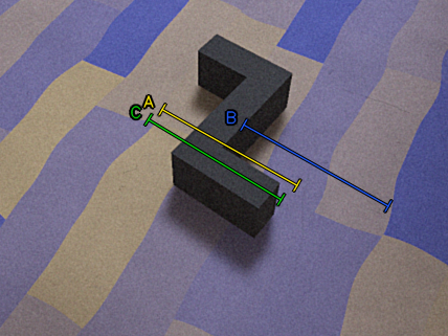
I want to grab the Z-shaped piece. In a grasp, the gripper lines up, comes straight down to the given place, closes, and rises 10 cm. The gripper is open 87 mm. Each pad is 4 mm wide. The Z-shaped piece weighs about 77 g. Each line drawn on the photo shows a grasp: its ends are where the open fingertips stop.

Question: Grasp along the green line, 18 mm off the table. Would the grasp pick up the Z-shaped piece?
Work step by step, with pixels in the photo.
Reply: Open fingertips: [148, 119] and [281, 199]
Way in: clear.
The fingers overlap it by 11 mm from their tips.
Width at the pads: 54 mm
Once gripped, the pads press on it head-on.
Weight: about 77 g
Center of mass: [233, 128], 33 mm horizontally from the middle of where it's gripped
The pads can hold that.
Answer: Yes.
